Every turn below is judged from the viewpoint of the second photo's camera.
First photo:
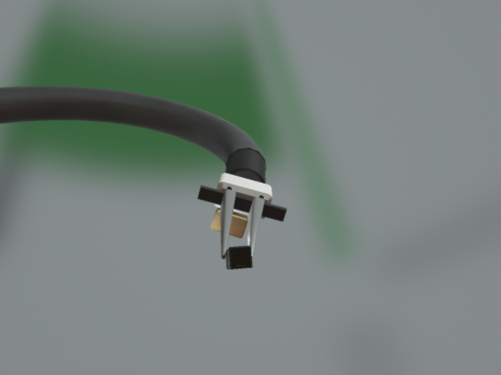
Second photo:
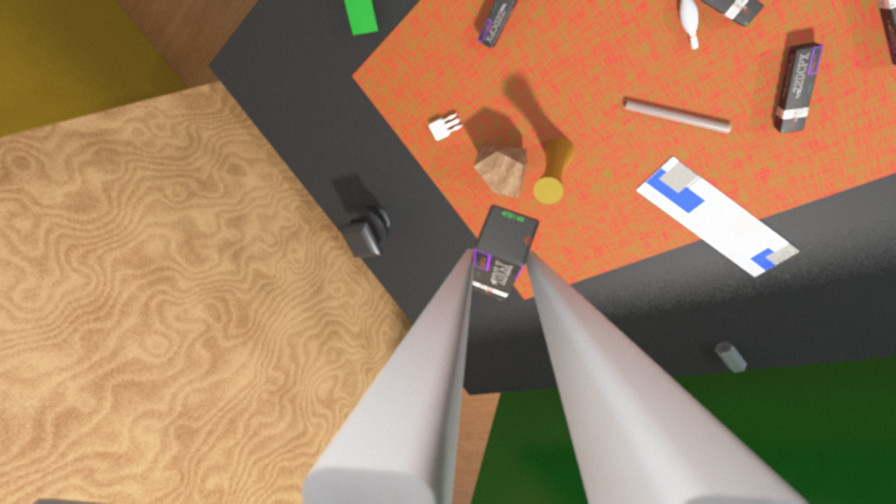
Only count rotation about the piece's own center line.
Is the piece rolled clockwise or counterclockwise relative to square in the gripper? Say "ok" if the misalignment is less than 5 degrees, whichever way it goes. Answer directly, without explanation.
Clockwise

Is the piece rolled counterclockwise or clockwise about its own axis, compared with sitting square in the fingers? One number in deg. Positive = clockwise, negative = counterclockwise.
19
